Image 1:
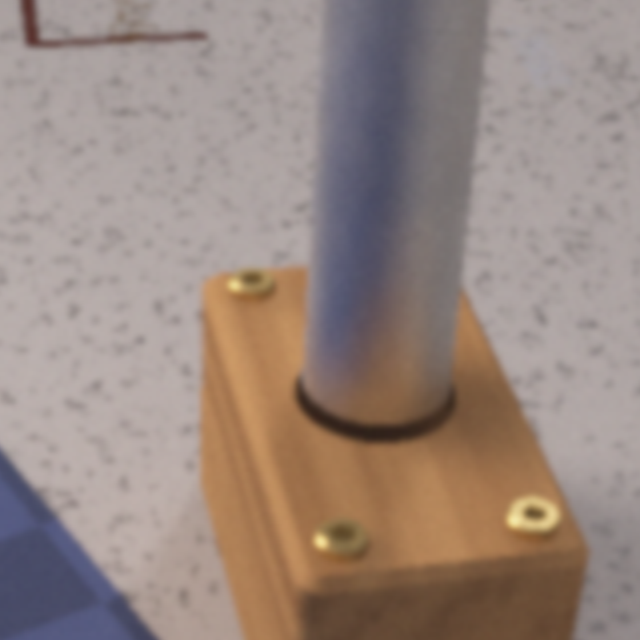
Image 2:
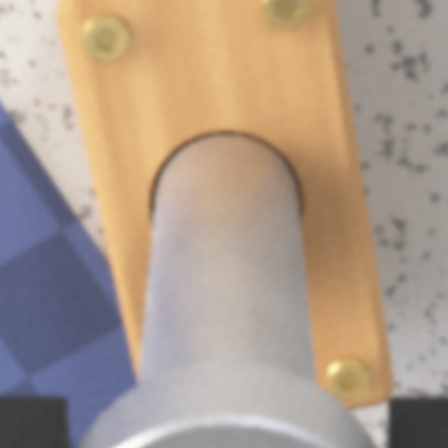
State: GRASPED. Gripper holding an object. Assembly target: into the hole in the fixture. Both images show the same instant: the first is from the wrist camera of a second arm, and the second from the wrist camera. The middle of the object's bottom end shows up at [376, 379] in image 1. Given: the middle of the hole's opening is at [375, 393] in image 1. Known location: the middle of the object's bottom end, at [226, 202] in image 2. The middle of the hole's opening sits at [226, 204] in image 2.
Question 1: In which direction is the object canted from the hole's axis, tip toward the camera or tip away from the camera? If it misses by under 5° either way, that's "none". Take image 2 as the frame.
none
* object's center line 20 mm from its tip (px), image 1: [388, 228]
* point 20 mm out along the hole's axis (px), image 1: [387, 242]
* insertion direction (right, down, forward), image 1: [0.00, 0.71, 0.71]
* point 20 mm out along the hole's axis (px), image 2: [225, 269]
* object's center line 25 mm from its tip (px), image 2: [227, 285]
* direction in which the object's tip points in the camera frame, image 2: [0.00, -0.43, 0.90]
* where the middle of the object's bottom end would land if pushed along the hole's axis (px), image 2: [226, 198]
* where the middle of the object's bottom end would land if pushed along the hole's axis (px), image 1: [375, 389]
